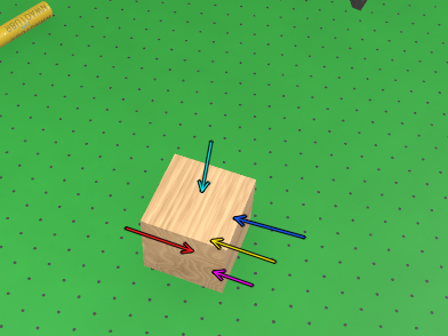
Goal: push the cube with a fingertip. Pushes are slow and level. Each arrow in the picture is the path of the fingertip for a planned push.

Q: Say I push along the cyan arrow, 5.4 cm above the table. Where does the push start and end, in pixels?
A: From [211, 141] to [202, 190]

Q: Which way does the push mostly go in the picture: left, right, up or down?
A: down

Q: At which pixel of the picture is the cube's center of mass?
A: [198, 223]

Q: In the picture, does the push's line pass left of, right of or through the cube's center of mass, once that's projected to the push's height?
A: Through it

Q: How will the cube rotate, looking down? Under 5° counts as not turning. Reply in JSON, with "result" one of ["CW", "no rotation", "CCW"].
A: {"result": "no rotation"}
